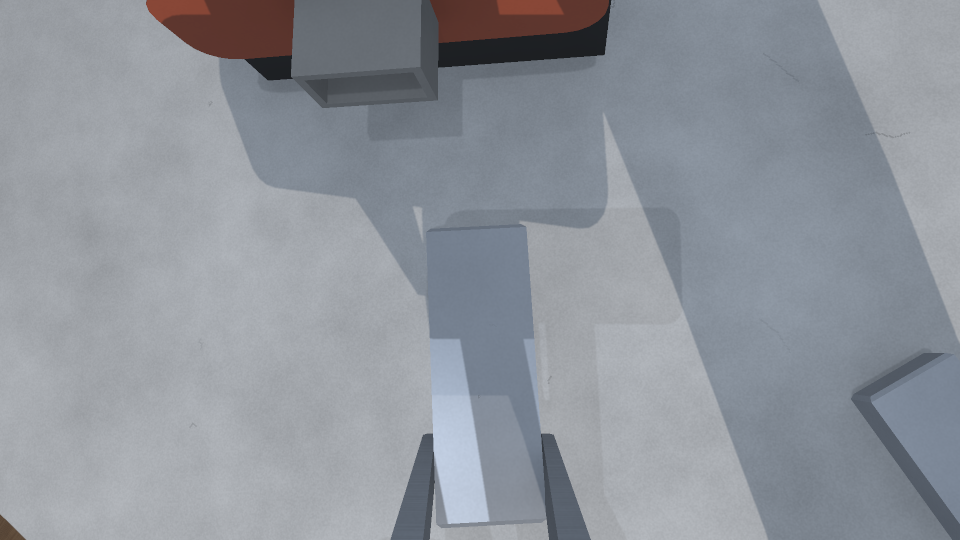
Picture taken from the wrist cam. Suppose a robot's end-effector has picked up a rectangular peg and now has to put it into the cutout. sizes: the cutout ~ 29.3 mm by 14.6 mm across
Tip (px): (476, 231)
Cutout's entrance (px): (367, 89)
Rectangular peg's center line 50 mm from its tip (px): (485, 412)
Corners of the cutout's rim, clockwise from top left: (304, 80), (413, 72), (427, 97), (327, 104)
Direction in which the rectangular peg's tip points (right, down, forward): [-0.05, -0.98, 0.19]
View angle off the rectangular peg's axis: 75°
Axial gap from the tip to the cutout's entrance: 36.3 mm
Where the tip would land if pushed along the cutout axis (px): (476, 109)

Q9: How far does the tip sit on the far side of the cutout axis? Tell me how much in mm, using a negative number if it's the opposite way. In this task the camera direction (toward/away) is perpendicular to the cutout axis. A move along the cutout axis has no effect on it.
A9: 10.2

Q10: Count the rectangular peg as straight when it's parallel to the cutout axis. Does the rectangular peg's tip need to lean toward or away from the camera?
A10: It needs to lean toward the camera.

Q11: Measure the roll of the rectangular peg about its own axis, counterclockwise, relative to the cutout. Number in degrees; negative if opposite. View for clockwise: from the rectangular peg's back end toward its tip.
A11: -9

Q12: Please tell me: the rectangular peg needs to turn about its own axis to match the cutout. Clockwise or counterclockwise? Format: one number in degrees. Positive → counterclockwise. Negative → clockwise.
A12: 9
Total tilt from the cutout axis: 4°
